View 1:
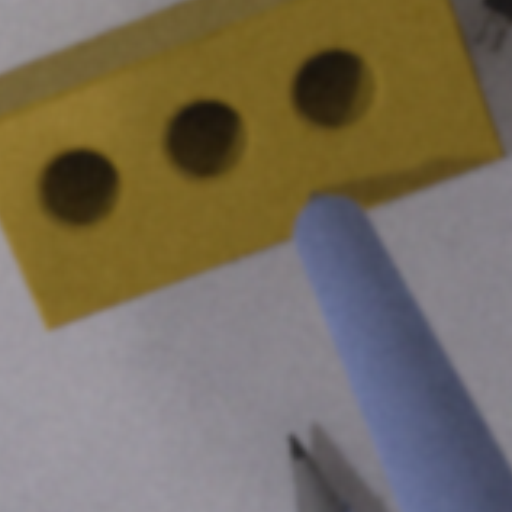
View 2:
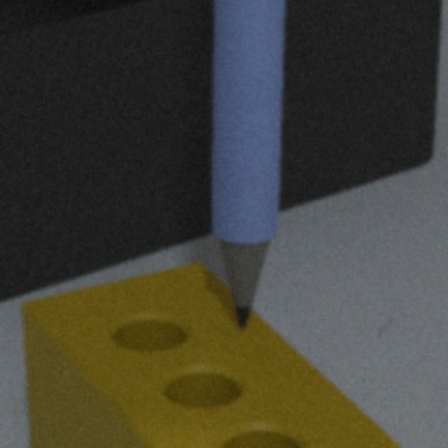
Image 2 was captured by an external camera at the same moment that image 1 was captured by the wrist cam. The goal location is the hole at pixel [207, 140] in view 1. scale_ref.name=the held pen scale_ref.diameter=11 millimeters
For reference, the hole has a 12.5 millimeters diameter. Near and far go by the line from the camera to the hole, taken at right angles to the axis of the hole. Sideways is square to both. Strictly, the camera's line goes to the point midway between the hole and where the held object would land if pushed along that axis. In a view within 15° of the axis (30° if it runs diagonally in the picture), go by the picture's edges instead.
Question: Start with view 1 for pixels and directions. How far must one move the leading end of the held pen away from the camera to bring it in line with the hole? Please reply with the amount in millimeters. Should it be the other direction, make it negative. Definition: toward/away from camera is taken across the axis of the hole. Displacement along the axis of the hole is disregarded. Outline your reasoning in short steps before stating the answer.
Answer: View 1: leading end at [313, 193], hole at [207, 140]
View 2: leading end at [242, 325], hole at [202, 385]
Let g be the gap along the axis, d the offset away from view 1's camera, and s the offset to the right in view 1
s ≈ 12.1 mm
In view 1 it looks 12.1 mm out along the axis: 0.26 g + 0.96 d - 0.1 s = 12.1
In view 2 it looks 10.1 mm out along the axis: 0.87 g + 0.21 d + 0.45 s = 10.1
Solving: g = 2.1 mm, d = 13.3 mm
Final answer: -13.3

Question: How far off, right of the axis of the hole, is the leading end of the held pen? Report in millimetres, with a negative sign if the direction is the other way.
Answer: 12.1

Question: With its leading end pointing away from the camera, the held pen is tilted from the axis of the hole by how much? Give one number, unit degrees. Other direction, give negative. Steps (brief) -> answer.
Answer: If it were straight, the held pen would be seen about 19° from end-on
It's seen about 20° from end-on
Its rear end leans 20 - 19 = 1° away from the camera, so its leading end points toward the camera
Final answer: -1

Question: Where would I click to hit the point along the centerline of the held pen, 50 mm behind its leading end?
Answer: [376, 324]

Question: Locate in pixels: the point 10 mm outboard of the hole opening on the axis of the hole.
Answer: [212, 157]

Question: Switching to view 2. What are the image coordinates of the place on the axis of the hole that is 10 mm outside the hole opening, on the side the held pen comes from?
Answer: [202, 331]

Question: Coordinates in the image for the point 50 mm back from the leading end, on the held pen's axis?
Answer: [248, 40]

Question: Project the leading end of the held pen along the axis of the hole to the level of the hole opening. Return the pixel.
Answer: [242, 336]

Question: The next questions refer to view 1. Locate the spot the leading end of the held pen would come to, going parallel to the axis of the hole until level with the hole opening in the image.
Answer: [311, 189]
